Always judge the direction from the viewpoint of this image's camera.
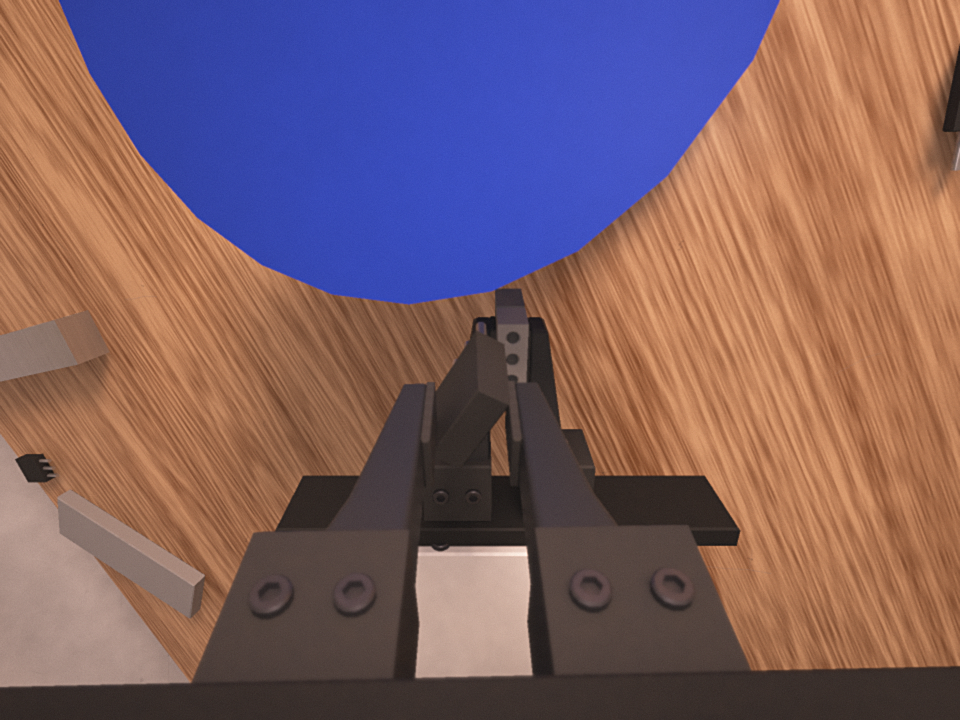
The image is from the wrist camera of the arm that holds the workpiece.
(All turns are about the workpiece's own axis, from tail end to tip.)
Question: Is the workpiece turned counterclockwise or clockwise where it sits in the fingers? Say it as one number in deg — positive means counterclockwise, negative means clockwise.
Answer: -30.2
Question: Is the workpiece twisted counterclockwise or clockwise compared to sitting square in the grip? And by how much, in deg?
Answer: Clockwise, 30.2°
